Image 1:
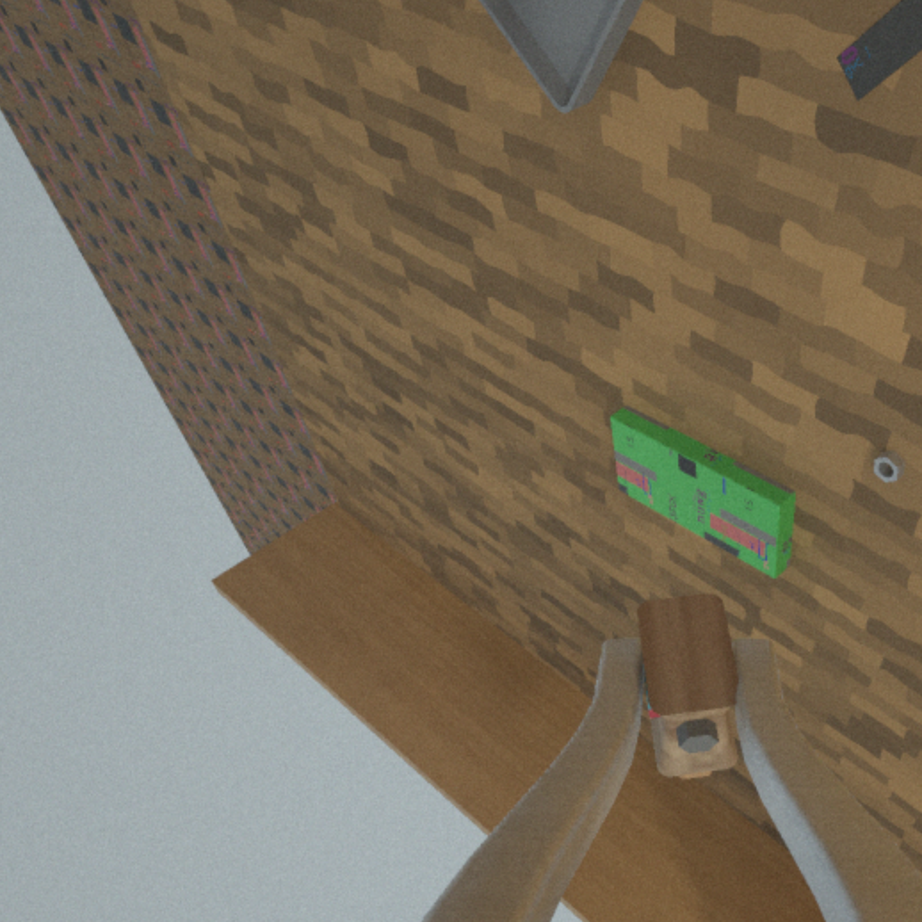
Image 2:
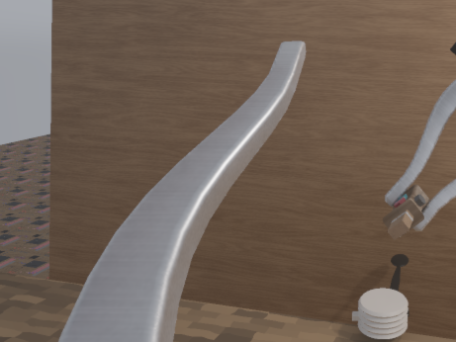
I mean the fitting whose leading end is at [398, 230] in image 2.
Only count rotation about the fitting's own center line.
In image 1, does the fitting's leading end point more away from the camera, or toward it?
Away

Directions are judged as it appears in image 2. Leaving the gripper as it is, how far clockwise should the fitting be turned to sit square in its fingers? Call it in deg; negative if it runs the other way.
-8

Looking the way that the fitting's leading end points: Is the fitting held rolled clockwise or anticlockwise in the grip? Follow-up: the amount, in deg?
Anticlockwise, 8°

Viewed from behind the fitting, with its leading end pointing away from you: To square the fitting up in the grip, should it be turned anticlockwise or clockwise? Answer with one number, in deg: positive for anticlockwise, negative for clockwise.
-8
